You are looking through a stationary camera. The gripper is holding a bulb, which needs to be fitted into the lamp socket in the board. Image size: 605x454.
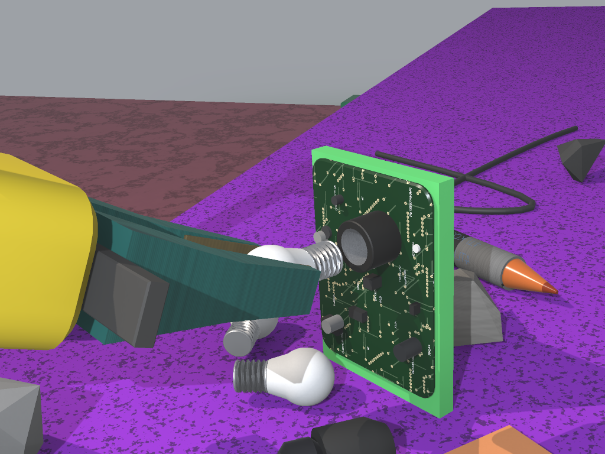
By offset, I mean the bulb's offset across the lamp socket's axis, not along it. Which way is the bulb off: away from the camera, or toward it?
away
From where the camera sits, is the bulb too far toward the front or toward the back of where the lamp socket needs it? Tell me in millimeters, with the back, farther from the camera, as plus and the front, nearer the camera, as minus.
+5 mm
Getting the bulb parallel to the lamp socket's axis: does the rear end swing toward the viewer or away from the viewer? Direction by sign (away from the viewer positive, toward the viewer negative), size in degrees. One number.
2
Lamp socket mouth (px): (354, 247)
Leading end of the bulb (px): (331, 257)
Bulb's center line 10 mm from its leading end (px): (311, 264)
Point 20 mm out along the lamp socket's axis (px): (313, 262)
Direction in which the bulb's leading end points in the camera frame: [0.77, -0.23, 0.60]
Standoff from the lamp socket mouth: 8 mm
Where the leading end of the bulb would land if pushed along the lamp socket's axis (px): (346, 251)
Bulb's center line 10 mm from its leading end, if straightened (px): (311, 265)
